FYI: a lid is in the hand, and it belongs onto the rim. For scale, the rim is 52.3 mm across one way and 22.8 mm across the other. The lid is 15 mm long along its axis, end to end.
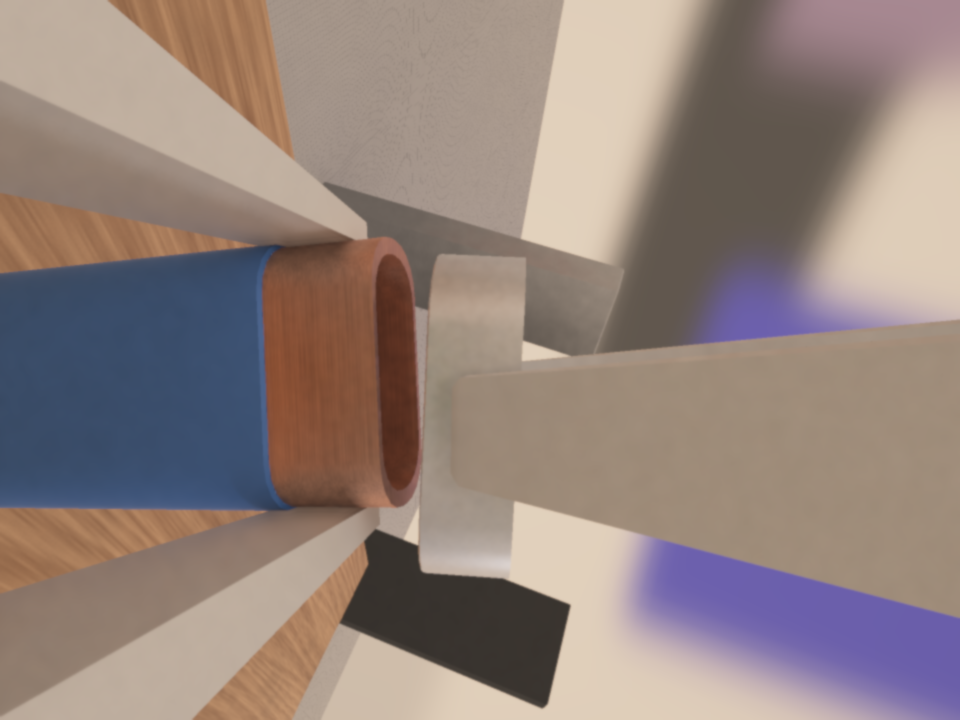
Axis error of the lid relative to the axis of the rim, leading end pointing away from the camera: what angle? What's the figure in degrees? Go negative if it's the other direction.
-10
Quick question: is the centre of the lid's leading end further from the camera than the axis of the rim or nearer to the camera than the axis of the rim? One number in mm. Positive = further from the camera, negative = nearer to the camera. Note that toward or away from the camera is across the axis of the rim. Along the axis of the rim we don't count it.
-3.4
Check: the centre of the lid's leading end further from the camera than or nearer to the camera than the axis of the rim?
nearer
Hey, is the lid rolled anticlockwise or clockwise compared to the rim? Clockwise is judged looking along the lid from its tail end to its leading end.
anticlockwise
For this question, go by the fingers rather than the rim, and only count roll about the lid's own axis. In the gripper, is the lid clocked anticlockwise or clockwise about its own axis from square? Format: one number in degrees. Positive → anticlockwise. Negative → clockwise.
-1
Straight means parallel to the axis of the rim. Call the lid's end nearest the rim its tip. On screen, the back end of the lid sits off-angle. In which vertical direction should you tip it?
Up
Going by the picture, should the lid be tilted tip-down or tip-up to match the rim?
tip-down
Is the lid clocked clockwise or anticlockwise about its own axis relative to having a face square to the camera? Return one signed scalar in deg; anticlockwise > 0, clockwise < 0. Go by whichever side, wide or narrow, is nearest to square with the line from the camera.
9
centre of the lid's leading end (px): (434, 411)
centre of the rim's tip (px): (399, 371)
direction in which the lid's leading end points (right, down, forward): [-1.00, -0.05, 0.05]
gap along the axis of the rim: 8.0 mm
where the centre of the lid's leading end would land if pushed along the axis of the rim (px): (394, 413)
